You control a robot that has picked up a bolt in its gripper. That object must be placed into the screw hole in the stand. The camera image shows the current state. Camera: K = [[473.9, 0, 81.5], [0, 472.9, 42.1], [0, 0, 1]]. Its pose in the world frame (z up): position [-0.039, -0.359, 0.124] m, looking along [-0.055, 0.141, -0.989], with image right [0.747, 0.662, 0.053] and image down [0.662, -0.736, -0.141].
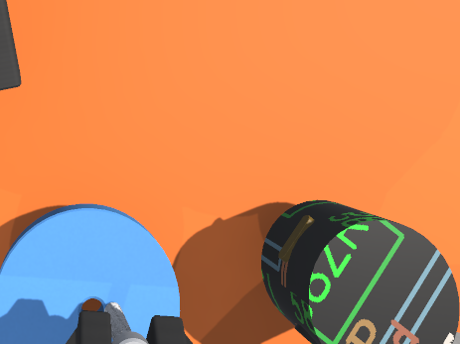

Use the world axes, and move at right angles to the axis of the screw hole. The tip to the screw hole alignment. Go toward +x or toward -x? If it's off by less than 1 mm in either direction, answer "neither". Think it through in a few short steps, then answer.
Move to the right ≈ -4.3 mm, along [0.57, 0.82, 0.00]
Move further from the camera ≈ -1.0 mm, along [0.82, -0.57, 0.00]
x: -4.3 × 0.57 + -1.0 × 0.82 = -3.3 mm
Answer: -x

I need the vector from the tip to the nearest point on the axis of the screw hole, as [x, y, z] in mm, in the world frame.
[-3.2, -2.9, 0.0]

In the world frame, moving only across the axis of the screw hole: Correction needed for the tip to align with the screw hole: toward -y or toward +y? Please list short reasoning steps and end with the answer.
Move to the right ≈ -4.3 mm, along [0.57, 0.82, 0.00]
Move further from the camera ≈ -1.0 mm, along [0.82, -0.57, 0.00]
y: -4.3 × 0.82 + -1.0 × -0.57 = -3.0 mm
Answer: -y

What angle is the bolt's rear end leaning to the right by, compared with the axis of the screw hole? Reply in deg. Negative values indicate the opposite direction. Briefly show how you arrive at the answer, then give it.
Tip at [112, 311]
10 mm back along its center line: [120, 331]
If it were straight, that would be at [118, 333]
The difference has a component of 2.1 px to the right
At about 5.11 px/mm, that's 2.1 / 5.11 = 0.4 mm
Its rear end leans asin(0.4 / 10) = 2° that way, so its tip points to the left
Answer: 2

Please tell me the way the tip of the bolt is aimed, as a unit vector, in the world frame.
[-0.01, -0.04, -1.00]

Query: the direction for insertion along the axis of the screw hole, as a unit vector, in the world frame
[0.00, 0.00, -1.00]
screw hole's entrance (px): [92, 311]
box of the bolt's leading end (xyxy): [103, 301, 122, 321]
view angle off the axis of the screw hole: 22 deg

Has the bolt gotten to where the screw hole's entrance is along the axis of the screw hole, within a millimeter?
yes
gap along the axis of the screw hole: 0.2 mm
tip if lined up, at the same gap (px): [92, 312]
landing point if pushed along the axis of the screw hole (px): [112, 311]
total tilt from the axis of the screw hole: 3 deg
